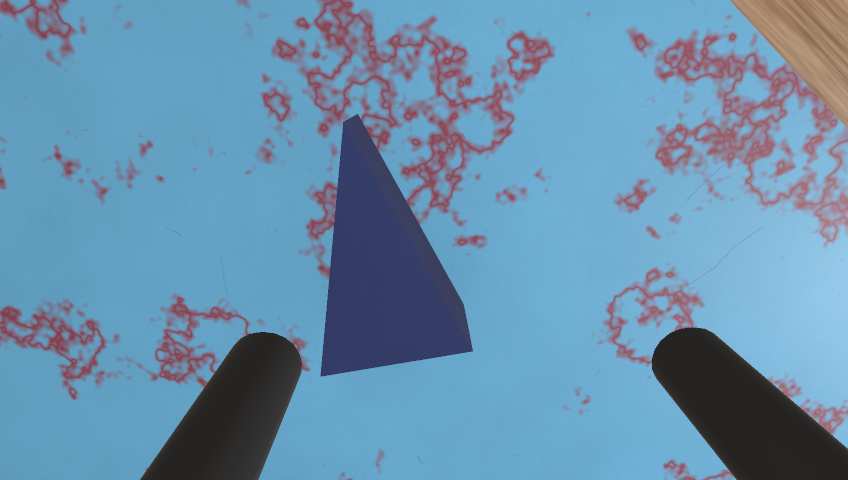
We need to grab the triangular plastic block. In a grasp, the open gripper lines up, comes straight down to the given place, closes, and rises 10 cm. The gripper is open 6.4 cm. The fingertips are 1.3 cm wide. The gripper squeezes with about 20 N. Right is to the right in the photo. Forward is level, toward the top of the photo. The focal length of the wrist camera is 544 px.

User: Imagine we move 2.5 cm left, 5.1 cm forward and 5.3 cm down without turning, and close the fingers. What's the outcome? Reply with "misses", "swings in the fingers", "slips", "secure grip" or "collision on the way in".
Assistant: misses
